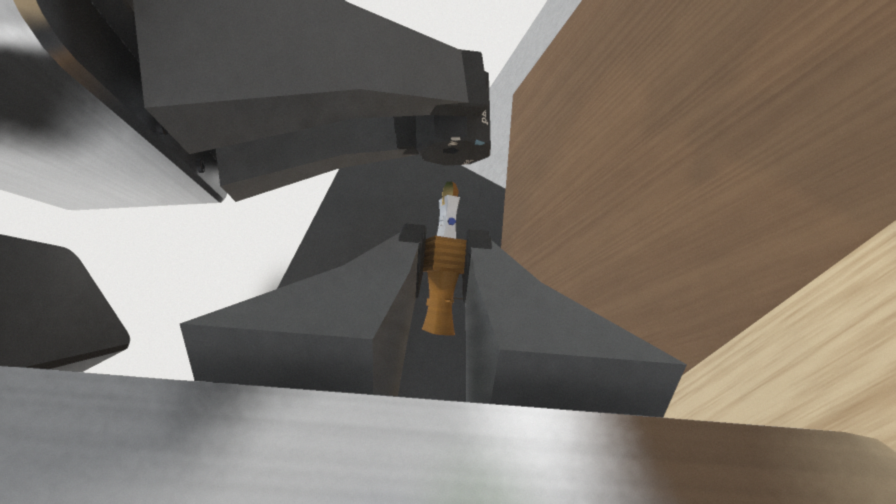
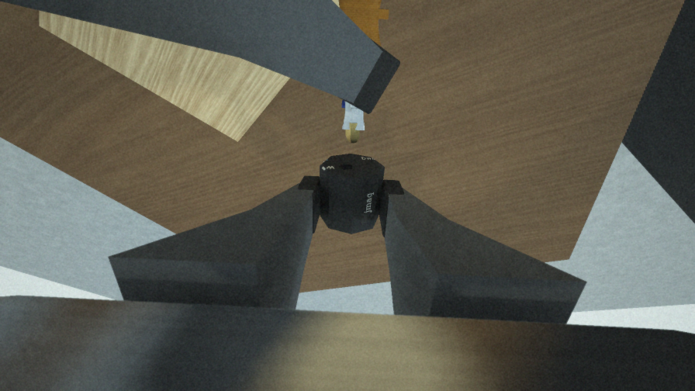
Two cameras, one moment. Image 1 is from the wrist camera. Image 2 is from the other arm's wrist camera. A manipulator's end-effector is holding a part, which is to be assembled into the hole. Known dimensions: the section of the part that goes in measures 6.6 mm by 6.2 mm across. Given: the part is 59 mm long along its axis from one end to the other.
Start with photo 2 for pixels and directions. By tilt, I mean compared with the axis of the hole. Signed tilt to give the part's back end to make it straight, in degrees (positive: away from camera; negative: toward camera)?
+6°
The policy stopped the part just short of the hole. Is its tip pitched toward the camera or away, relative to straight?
Its tip is pitched away from the camera.
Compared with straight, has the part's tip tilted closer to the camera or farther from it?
Farther from the camera.
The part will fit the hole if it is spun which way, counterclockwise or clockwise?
counterclockwise
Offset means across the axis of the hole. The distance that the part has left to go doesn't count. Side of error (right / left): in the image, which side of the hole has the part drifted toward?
Right
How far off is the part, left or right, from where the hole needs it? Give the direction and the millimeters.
2.5 mm right
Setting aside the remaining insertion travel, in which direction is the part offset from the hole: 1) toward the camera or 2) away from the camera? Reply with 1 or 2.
2
